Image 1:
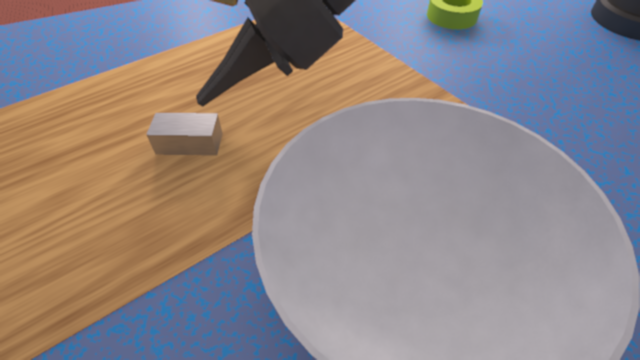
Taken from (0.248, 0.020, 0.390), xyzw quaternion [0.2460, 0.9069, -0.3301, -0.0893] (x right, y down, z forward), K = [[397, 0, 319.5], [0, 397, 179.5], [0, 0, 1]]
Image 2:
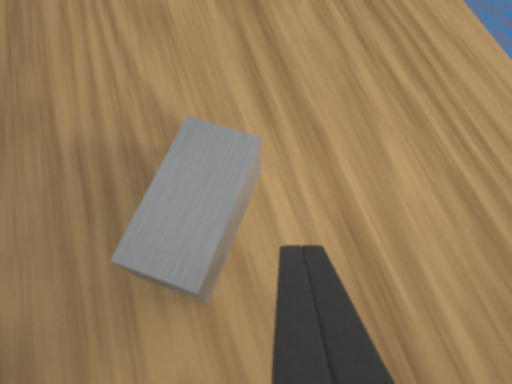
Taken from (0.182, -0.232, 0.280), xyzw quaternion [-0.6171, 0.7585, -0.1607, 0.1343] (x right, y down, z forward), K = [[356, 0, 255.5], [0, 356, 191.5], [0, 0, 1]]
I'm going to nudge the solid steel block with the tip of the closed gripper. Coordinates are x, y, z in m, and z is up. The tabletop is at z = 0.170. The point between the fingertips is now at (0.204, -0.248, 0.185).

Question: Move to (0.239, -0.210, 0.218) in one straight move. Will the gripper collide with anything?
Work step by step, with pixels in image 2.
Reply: Path of the gripper's tip: (300, 251) to (105, 96)
Height above the table: 0.015 m to 0.048 m
Nothing is in the way.
Answer: No.

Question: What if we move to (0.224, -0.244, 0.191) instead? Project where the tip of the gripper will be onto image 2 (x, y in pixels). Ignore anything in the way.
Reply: (268, 180)

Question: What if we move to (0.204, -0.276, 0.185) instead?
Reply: (396, 231)

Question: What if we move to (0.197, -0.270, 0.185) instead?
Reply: (383, 262)
